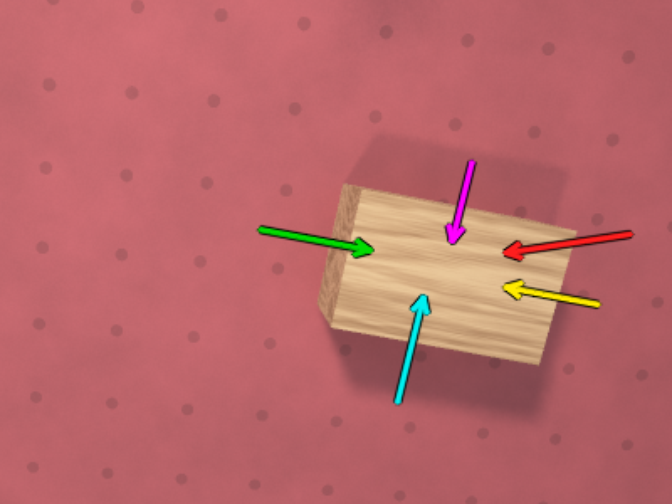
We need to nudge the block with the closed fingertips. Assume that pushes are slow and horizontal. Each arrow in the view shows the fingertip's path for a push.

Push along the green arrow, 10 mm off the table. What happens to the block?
It slides along with almost no turn.
